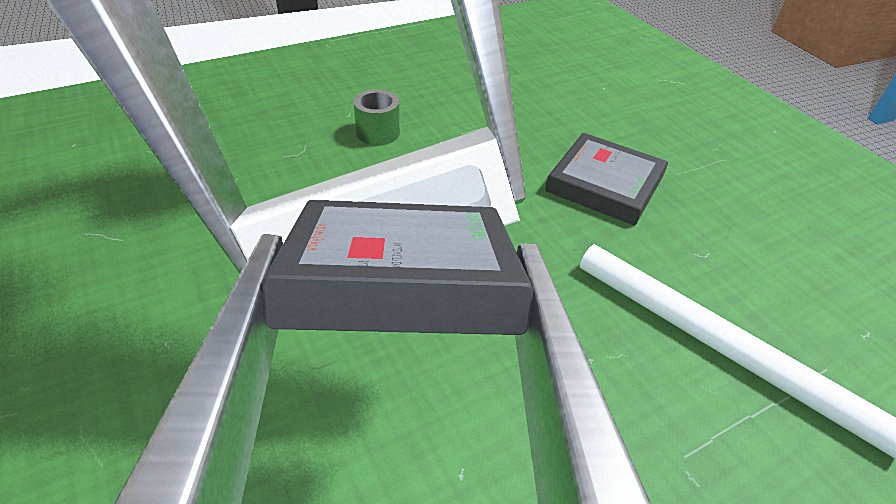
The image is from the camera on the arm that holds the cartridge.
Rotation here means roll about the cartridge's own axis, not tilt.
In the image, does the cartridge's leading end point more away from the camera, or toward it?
Away

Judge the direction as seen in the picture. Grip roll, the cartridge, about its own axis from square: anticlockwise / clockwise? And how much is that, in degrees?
0.0 degrees
